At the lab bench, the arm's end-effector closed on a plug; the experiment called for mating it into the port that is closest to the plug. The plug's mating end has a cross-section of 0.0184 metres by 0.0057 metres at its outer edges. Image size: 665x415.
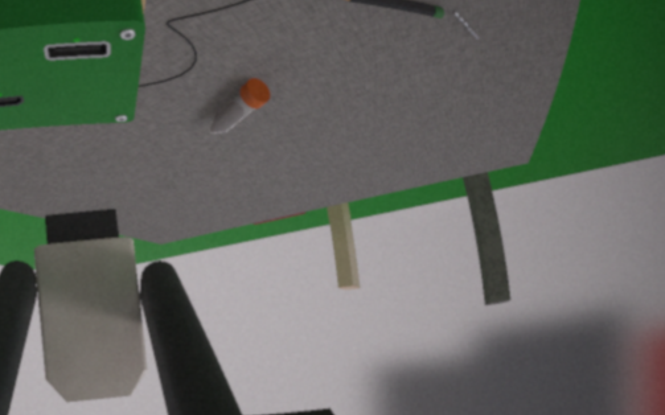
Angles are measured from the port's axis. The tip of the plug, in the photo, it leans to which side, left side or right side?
left
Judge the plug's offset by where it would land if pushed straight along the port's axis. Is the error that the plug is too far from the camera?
No
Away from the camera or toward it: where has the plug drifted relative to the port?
Toward it
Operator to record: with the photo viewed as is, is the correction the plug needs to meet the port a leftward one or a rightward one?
Rightward
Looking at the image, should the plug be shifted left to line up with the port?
No
